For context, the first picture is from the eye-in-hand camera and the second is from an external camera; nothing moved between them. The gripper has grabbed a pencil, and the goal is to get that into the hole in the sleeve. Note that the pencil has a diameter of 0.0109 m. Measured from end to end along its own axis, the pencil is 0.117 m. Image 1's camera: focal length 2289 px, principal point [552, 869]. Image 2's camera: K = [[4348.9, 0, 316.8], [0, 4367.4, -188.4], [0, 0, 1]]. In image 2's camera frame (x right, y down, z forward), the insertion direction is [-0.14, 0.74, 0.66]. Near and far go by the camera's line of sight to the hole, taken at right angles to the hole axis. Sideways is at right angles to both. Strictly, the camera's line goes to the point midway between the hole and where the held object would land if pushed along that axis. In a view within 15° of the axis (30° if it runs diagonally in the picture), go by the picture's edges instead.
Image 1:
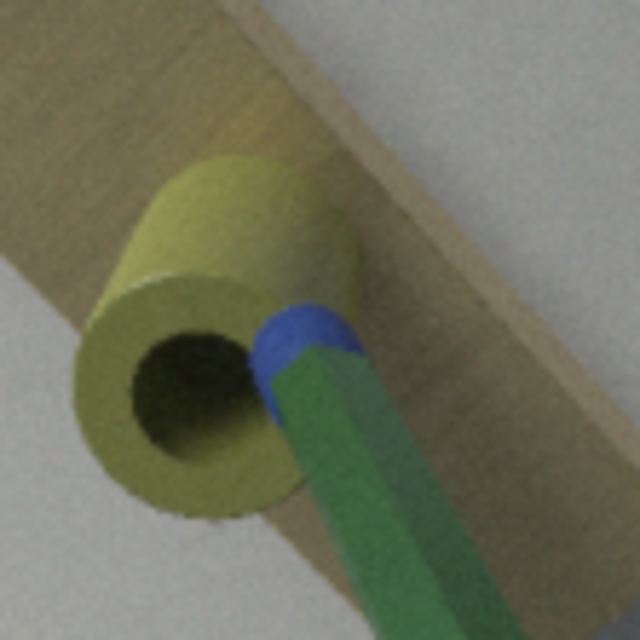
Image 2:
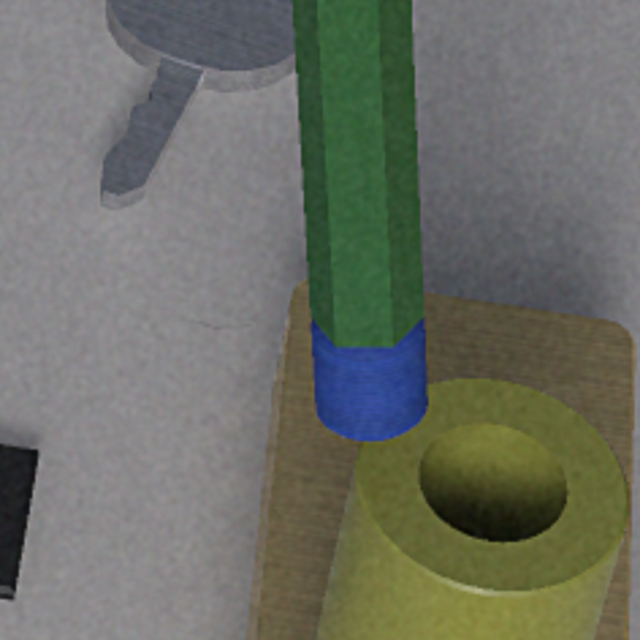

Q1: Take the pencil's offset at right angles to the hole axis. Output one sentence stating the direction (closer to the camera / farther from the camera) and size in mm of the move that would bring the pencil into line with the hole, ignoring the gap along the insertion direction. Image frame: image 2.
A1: Move it 0.7 mm closer to the camera.
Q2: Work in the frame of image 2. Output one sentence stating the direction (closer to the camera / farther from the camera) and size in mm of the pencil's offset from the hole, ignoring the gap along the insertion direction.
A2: The pencil is 0.7 mm farther from the camera.
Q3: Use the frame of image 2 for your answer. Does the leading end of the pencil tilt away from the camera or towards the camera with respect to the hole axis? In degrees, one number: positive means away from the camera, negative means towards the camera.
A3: -8
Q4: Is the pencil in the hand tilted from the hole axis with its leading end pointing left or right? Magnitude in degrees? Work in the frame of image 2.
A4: 12° right
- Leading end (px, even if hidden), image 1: [304, 354]
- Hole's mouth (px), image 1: [202, 400]
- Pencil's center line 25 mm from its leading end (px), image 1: [350, 445]
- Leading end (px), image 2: [372, 412]
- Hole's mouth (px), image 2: [493, 482]
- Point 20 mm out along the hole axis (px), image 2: [528, 346]
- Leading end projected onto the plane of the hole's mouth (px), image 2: [364, 444]
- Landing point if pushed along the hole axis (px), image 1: [308, 338]
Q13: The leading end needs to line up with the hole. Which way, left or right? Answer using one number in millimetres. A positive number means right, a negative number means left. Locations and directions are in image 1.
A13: -8.3
